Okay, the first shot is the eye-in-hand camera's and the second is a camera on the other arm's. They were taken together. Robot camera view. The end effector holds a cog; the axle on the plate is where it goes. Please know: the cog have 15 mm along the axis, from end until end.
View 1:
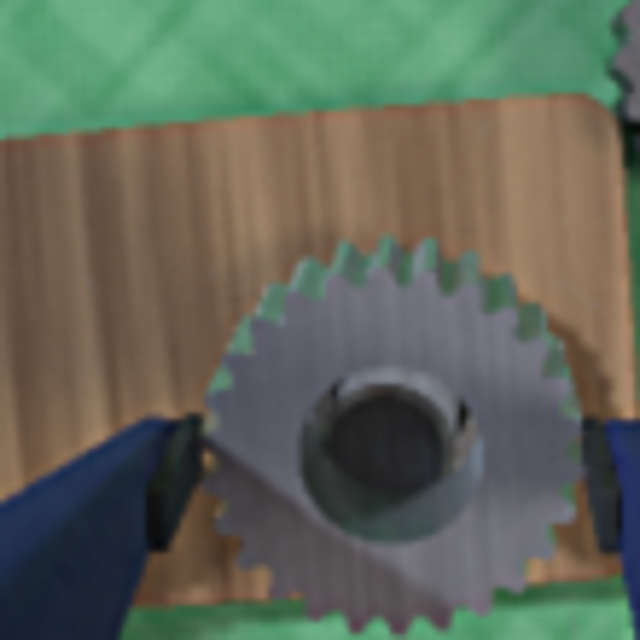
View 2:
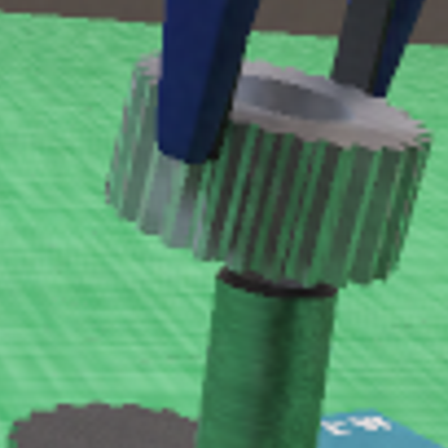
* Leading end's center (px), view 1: (397, 410)
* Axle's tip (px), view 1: (384, 454)
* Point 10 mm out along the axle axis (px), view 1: (379, 472)
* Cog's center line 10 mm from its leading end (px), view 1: (392, 442)
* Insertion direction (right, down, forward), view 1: [0.04, -0.14, 0.99]
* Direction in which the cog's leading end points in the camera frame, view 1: [0.04, -0.27, 0.96]
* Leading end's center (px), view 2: (250, 226)
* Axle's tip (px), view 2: (278, 272)
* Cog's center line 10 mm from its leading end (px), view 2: (273, 138)
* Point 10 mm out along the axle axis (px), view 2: (290, 180)
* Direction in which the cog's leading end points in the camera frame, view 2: [-0.23, 0.95, 0.22]
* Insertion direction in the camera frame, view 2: [-0.12, 0.98, 0.16]
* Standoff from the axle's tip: 3.8 mm
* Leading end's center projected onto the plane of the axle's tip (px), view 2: (246, 260)
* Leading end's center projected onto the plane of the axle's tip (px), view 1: (398, 405)

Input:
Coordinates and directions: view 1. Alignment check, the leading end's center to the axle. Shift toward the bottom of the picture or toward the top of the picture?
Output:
Down

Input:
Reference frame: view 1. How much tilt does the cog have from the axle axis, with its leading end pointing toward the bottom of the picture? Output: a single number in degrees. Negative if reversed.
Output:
-8
